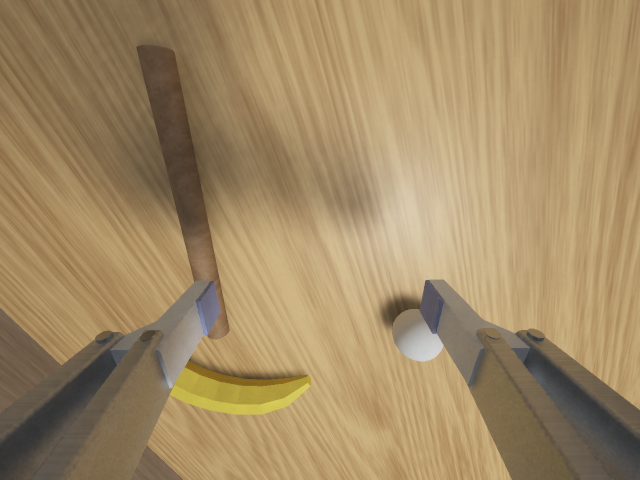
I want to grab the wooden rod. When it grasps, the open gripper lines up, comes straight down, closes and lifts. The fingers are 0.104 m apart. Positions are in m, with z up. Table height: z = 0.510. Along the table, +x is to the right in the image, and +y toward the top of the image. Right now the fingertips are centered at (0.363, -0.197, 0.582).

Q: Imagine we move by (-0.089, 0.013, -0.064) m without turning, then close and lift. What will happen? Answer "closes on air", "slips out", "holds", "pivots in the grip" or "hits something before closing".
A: holds

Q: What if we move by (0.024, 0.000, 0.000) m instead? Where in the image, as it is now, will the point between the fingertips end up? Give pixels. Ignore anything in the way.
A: (367, 296)

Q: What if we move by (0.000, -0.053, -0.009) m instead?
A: (319, 356)
